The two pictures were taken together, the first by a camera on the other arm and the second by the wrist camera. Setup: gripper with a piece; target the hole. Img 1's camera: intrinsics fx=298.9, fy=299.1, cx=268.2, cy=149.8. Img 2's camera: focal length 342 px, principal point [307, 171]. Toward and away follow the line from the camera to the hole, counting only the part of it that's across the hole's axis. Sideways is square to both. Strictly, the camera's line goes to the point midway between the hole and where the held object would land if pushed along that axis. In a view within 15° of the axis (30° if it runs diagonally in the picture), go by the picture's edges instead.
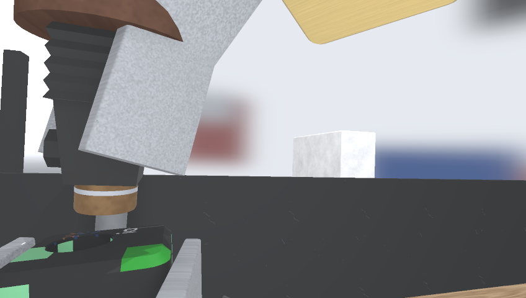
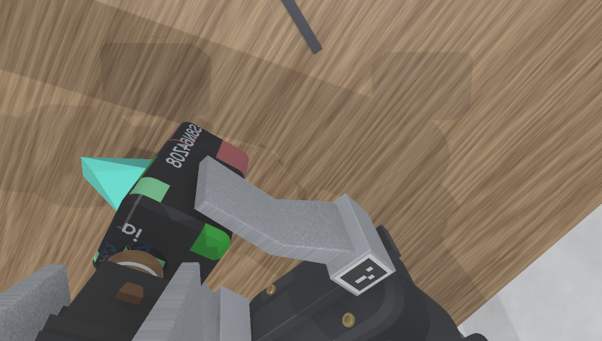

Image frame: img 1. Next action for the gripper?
Tilt the piece's rear end 4.1 deg to the left and 5.2 deg further from the camera, pivoting on its tip. Move the piece 6 mm to the left. Then push it straight in.
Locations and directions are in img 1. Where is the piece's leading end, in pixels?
[106, 208]
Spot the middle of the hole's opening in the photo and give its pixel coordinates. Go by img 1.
[81, 241]
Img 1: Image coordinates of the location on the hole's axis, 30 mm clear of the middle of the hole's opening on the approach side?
[77, 120]
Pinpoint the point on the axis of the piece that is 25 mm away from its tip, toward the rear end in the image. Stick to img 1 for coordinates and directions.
[111, 109]
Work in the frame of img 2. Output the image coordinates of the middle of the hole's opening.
[141, 263]
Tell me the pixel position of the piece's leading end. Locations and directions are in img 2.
[134, 270]
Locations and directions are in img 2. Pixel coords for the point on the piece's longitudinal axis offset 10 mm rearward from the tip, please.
[122, 301]
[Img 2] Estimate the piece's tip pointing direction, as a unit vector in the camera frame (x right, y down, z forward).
[-0.15, -0.46, 0.87]
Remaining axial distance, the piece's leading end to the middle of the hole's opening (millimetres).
8 mm
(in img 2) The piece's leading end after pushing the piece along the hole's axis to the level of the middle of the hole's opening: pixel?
[145, 249]
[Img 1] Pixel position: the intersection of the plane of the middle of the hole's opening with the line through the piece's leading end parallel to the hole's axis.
[107, 238]
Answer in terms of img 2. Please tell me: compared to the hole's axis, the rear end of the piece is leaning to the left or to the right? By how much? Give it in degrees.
4.3 deg right
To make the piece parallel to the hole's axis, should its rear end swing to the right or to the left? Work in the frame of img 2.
left
